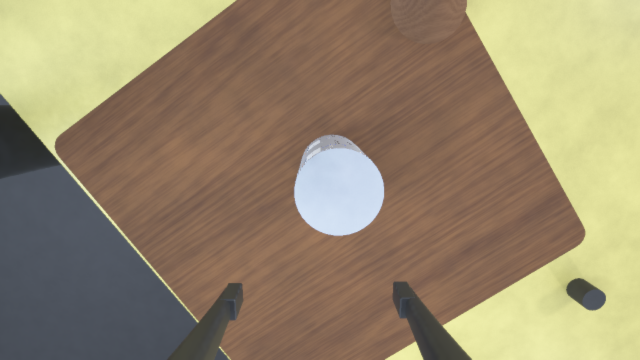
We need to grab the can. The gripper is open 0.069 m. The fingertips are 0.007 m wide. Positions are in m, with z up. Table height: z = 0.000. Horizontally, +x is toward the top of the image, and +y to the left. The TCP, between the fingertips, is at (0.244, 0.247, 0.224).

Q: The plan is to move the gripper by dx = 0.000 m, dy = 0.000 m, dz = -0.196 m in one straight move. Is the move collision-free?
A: No

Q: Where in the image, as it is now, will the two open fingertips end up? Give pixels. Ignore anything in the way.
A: (283, 191) and (351, 190)

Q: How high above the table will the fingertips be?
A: 0.028 m
